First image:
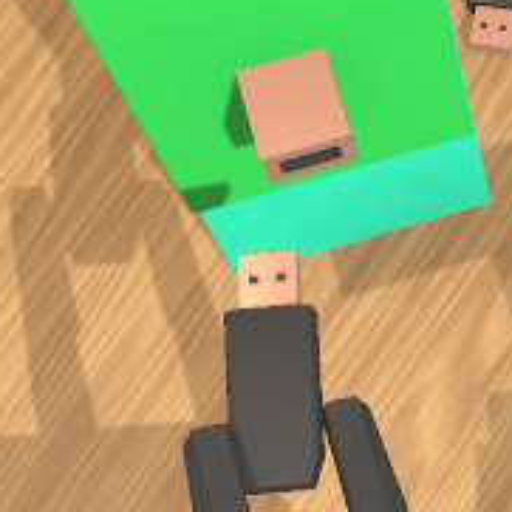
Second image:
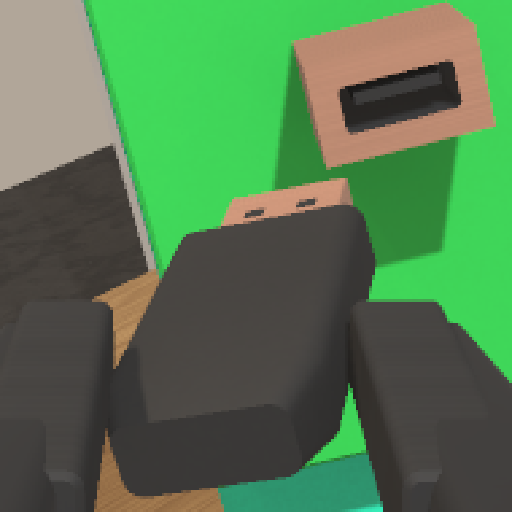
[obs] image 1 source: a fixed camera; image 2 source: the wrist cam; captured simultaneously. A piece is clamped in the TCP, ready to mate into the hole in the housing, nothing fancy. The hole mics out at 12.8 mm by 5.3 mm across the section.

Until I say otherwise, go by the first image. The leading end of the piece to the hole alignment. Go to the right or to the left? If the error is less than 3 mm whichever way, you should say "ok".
right

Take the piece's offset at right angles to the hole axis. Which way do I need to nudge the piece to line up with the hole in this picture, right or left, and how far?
Right, 13.5 mm

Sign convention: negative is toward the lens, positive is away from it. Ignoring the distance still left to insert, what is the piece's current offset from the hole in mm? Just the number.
6.1

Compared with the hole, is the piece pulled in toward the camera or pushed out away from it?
Pushed out

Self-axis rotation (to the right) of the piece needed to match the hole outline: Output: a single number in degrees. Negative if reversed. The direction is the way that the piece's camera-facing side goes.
0

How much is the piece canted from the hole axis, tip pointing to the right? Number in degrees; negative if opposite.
12

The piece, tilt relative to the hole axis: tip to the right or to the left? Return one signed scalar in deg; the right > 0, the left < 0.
12

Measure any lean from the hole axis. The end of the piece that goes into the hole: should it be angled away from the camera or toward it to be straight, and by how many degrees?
Away from the camera, 6°

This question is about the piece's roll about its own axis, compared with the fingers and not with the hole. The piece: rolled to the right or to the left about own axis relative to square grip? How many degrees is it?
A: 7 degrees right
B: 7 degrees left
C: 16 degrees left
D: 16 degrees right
C

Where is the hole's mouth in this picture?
[310, 159]

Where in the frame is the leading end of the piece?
[268, 255]

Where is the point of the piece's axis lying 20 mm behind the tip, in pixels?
[272, 349]

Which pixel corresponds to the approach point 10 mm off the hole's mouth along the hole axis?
[323, 202]

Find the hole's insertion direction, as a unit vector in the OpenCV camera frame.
[-0.31, -0.90, 0.30]

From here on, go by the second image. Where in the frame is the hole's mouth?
[399, 97]

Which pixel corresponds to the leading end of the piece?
[293, 207]

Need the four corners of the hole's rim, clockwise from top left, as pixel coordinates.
[336, 88], [452, 59], [462, 106], [347, 135]

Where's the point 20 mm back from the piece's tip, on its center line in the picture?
[264, 289]

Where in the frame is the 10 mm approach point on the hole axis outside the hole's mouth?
[411, 114]

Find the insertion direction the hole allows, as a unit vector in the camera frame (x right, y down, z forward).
[0.01, -0.30, 0.95]

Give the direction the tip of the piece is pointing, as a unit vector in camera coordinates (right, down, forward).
[0.20, -0.43, 0.88]

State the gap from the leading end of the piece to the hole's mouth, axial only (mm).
15.6 mm

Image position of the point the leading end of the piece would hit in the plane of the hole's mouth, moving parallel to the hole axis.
[285, 174]

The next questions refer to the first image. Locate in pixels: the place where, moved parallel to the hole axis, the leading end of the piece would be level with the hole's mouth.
[250, 189]
